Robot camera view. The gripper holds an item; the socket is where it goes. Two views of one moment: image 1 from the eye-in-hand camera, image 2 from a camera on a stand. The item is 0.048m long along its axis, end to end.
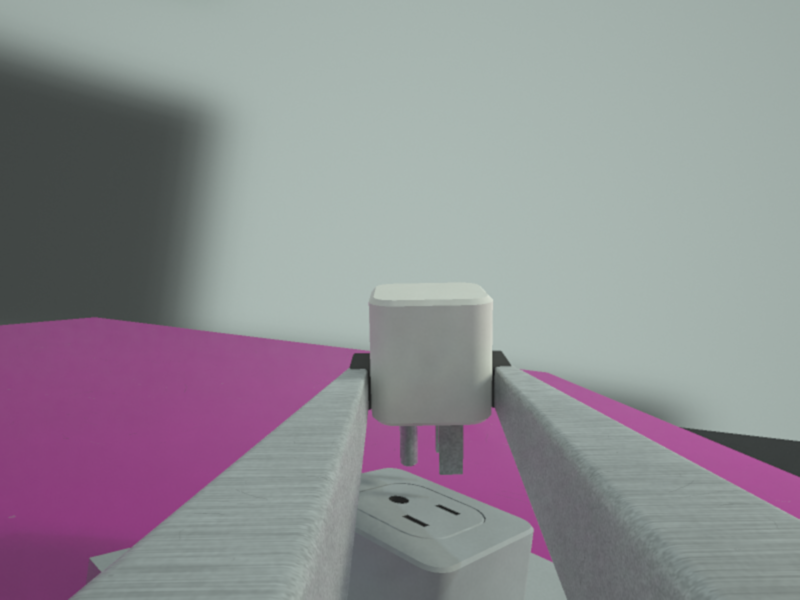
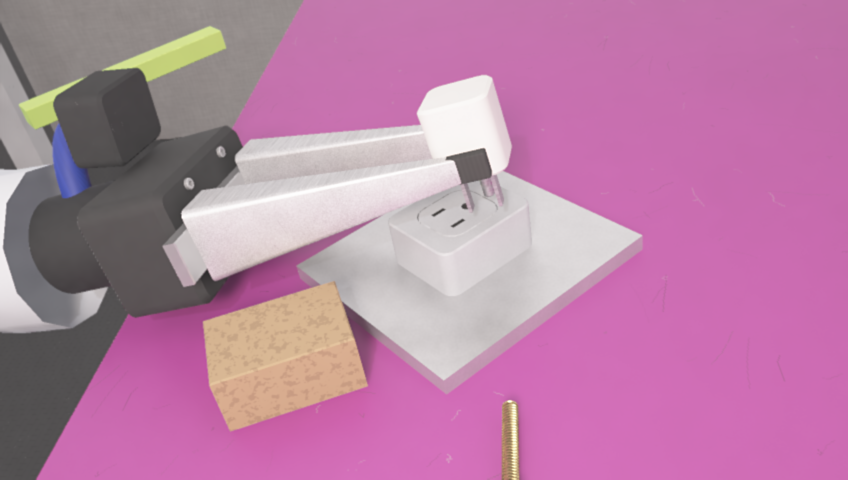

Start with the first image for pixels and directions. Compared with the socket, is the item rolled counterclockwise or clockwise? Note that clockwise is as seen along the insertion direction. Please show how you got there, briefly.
Across its leading end, its midline runs from (400, 463) to (459, 462)
Matched to the socket, that would run from (408, 454) to (454, 472)
So it's rolled about 43° counterclockwise
Answer: Counterclockwise

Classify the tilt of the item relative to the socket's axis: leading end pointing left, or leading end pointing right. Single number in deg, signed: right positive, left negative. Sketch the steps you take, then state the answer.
Leading end at (430, 462)
30 mm back along its center line: (429, 358)
If it were straight, that would be at (444, 355)
The difference has a component of 14.0 px left
At about 3.69 px/mm, that's 14.0 / 3.69 = 3.8 mm
Its tail end leans asin(3.8 / 30) = 7° that way, so its leading end points right
Answer: +7

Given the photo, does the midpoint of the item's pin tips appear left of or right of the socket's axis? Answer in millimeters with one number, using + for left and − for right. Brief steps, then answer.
Leading end at (430, 462), socket at (416, 507)
Gap along the axis ≈ 7.3 mm
Pushed straight in, it lands at (426, 489)
Its miss has a component of 8.1 px right
Scale that way ≈ 3.81 px/mm
Offset = 8.1 / 3.81 = 2.1 mm
Answer: -2.1

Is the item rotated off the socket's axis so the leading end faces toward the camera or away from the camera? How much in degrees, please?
Away, 11°

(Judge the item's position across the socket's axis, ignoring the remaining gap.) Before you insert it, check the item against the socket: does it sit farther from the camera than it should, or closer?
Farther

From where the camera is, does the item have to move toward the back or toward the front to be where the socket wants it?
front
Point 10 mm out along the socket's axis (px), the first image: (421, 468)
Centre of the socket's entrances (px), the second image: (457, 212)
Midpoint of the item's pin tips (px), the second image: (488, 201)
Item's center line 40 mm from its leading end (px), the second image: (460, 112)
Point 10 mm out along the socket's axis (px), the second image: (453, 192)
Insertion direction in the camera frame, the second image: [0.16, 0.80, 0.59]
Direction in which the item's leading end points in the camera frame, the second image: [0.31, 0.85, 0.42]
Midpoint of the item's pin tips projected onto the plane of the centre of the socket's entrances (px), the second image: (490, 215)
